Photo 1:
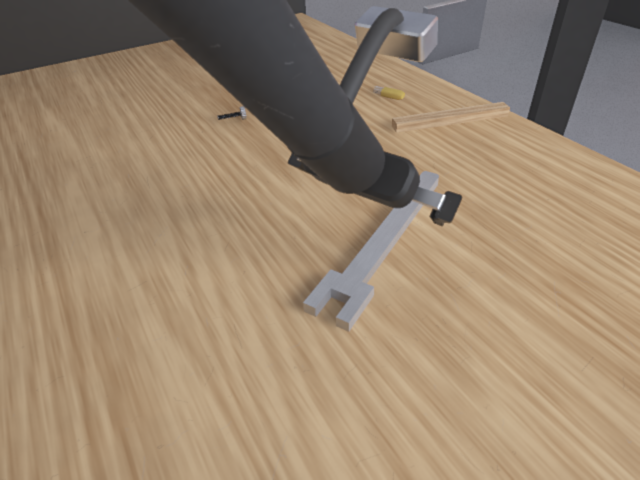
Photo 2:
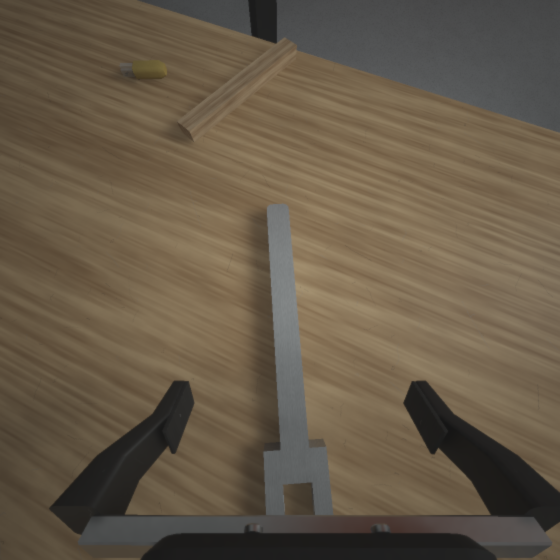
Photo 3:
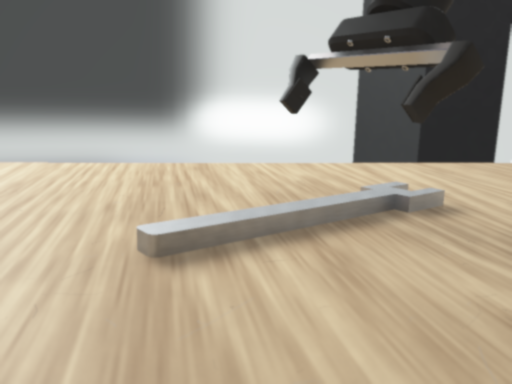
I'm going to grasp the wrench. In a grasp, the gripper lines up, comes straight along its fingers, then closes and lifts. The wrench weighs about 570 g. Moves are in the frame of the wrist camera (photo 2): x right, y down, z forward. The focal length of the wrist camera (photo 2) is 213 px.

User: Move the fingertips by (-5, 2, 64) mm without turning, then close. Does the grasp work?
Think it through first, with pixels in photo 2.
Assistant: Open fingertips: (218, 352) and (353, 352)
Their height above the table: 11 mm
Way in: clear.
The fingers overlap it by 8 mm from their tips.
Width at the pads: 21 mm
Once gripped, the pads press on it about 5° from head-on.
Weight: about 570 g
Center of mass: (287, 353)
The pads can hold that.
Answer: Yes
